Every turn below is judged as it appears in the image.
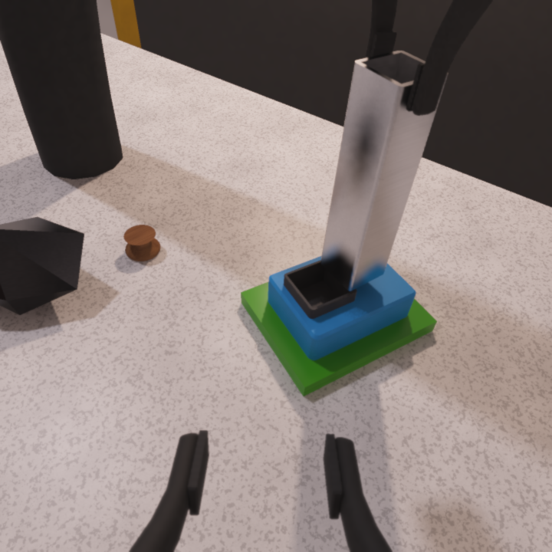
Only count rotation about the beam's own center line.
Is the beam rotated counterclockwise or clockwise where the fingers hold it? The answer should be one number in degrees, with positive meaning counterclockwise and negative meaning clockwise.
14

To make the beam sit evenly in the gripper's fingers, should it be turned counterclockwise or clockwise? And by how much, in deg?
14 deg clockwise

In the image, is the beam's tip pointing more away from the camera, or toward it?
Away
